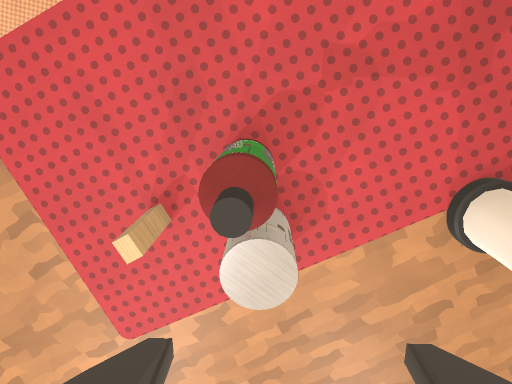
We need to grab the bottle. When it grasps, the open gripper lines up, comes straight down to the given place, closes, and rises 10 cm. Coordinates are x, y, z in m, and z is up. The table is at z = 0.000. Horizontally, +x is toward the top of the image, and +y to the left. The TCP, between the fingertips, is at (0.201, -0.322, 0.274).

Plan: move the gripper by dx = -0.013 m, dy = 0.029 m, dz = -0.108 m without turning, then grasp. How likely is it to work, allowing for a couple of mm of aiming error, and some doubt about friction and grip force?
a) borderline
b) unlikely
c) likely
b
